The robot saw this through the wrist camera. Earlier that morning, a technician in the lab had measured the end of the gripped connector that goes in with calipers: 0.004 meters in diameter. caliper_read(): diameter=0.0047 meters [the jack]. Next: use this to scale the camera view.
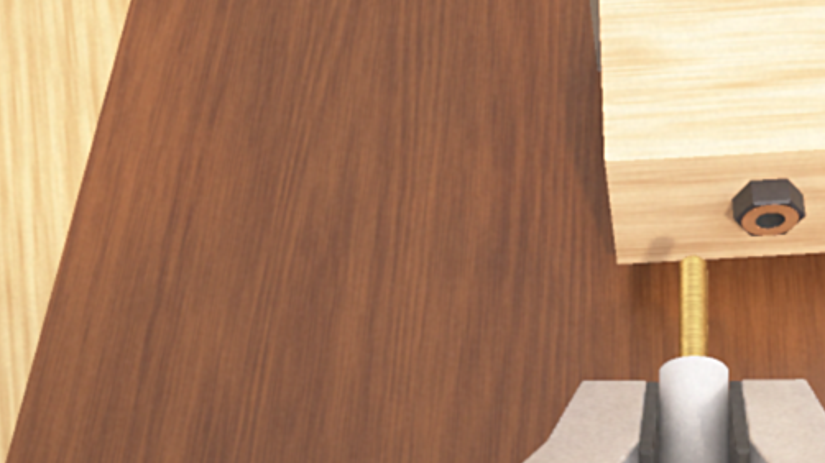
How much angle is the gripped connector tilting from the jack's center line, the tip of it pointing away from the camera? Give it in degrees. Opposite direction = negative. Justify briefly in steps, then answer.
Tip at (692, 260)
20 mm back along its center line: (693, 385)
If it were straight, that would be at (702, 388)
The difference has a component of 3.0 px towards the camera
At about 3.06 px/mm, that's 3.0 / 3.06 = 1.0 mm
Its tail end leans asin(1.0 / 20) = 3° that way, so its tip points away from the camera
Answer: 3
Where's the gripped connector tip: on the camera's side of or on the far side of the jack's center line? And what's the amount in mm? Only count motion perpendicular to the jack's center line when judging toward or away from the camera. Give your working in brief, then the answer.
Tip at (692, 260), jack at (770, 220)
Gap along the axis ≈ 9.7 mm
Pushed straight in, it lands at (688, 204)
Its miss has a component of 24.2 px towards the camera
Scale that way ≈ 3.62 px/mm
Offset = 24.2 / 3.62 = 6.7 mm
Answer: Camera's side, 6.7 mm
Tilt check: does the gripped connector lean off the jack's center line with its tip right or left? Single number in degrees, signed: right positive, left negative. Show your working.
Tip at (692, 260)
20 mm back along its center line: (693, 385)
If it were straight, that would be at (702, 388)
The difference has a component of 8.1 px left
At about 7.45 px/mm, that's 8.1 / 7.45 = 1.1 mm
Its tail end leans asin(1.1 / 20) = 3° that way, so its tip points right
Answer: 3
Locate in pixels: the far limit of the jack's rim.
(770, 228)
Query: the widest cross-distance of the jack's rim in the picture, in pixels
31 px
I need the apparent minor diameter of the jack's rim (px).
16 px
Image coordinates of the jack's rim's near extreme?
(769, 212)
